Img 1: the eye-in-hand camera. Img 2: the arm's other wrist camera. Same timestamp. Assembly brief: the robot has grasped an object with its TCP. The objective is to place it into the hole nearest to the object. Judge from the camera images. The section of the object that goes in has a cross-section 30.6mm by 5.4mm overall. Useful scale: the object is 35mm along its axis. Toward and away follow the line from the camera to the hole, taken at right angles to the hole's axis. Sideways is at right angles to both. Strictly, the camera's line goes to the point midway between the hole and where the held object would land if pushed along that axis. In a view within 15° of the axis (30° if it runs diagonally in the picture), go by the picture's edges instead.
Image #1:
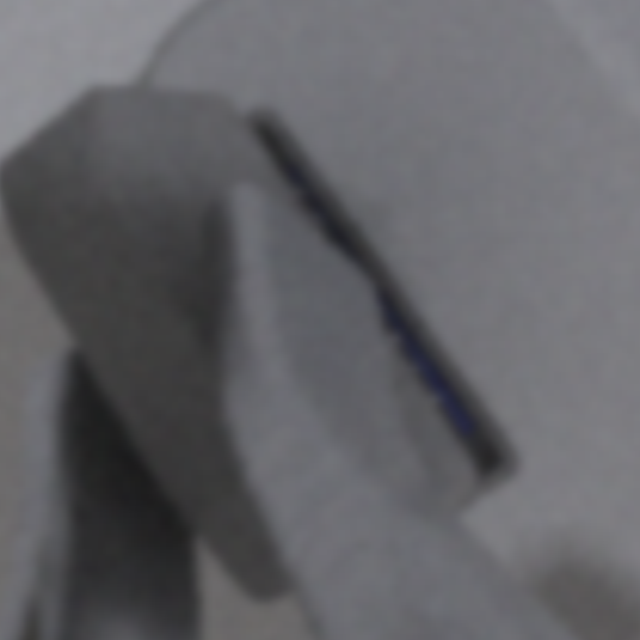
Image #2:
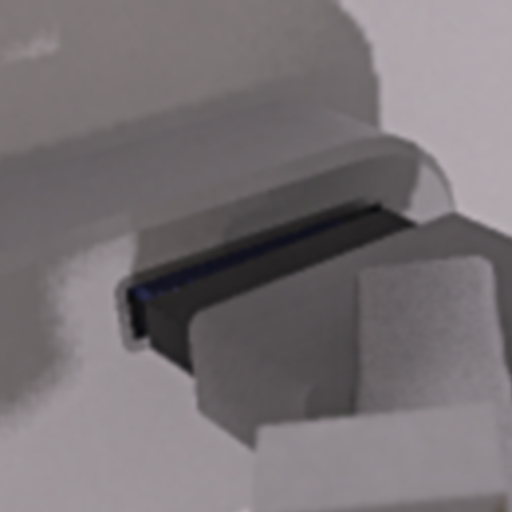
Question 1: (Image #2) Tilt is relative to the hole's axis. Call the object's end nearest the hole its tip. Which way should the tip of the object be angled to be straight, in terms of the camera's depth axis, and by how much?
Away from the camera, 5°
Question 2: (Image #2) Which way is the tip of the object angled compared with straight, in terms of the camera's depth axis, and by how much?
Toward the camera, 5°
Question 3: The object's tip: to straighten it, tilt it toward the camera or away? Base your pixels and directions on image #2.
Away, by 5°.
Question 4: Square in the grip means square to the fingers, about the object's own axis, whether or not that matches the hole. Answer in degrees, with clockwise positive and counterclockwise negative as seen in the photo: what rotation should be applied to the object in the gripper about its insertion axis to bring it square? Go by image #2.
-5°
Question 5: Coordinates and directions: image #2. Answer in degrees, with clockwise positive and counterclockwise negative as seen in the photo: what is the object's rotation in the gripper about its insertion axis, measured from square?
+5°
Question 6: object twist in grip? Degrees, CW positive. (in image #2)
+5°
